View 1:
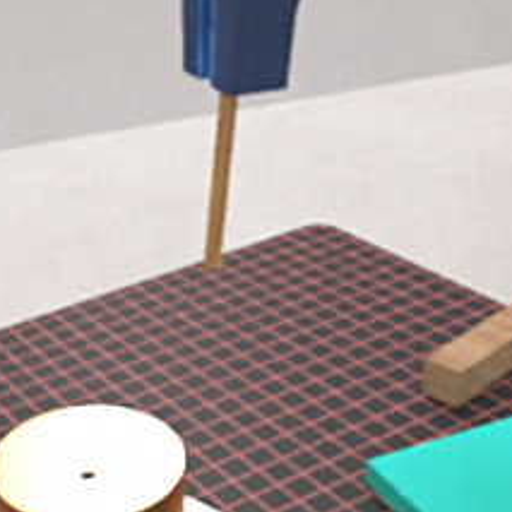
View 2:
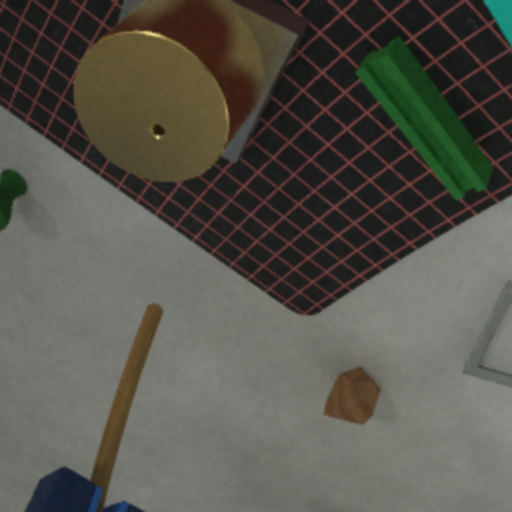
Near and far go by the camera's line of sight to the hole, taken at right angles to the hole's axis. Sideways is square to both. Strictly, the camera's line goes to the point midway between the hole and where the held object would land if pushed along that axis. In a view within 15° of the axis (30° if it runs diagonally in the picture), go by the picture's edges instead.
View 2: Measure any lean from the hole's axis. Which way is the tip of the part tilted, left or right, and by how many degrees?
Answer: Left, 5 degrees

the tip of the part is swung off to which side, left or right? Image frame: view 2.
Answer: left

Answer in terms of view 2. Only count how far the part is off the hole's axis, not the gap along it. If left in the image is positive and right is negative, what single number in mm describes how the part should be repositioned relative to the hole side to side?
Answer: +26.3 mm

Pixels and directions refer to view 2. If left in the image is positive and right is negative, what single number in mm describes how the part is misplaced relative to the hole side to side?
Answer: -26.3 mm

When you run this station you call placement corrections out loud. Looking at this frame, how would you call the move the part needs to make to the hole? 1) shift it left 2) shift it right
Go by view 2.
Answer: 1
